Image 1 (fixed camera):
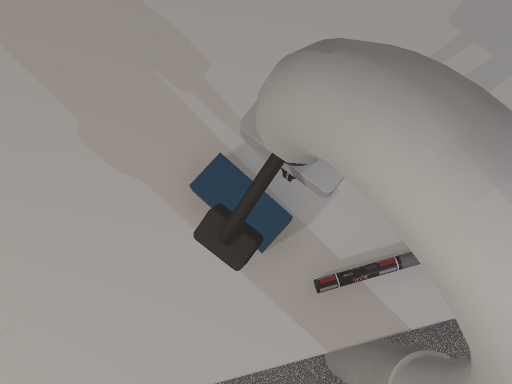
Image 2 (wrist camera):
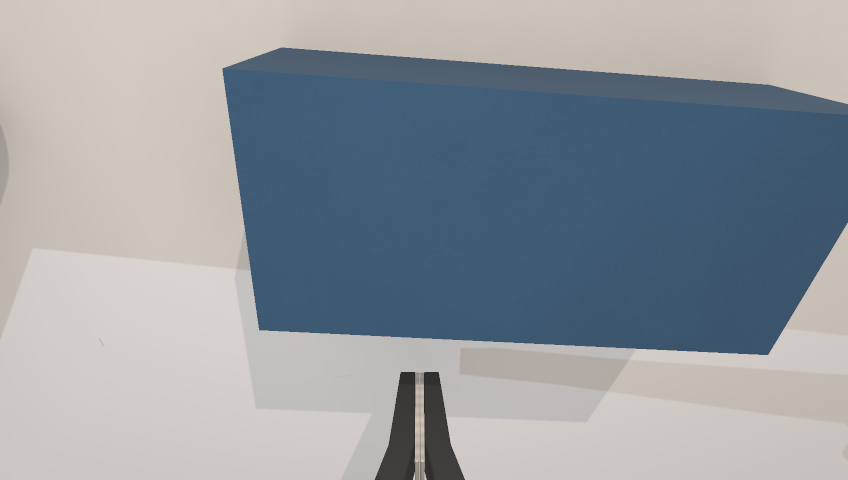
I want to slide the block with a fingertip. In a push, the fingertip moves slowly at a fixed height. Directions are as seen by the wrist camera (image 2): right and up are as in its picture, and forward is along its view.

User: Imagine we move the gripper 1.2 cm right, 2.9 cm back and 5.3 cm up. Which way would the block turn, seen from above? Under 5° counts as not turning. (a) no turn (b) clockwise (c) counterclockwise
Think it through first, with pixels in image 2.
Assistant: The push goes from (419, 386) to (469, 195).
In image 2, it goes mostly up.
The center of mass is at (525, 202). Projected to the push's height, it's at (522, 195).
The push's line passes left of the center of mass.
Pushing up, left of the center of mass, turns it clockwise.
Answer: b

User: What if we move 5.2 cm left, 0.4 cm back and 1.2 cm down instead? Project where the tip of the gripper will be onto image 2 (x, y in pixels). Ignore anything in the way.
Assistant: (235, 431)

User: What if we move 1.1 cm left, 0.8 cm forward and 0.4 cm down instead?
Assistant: (384, 389)
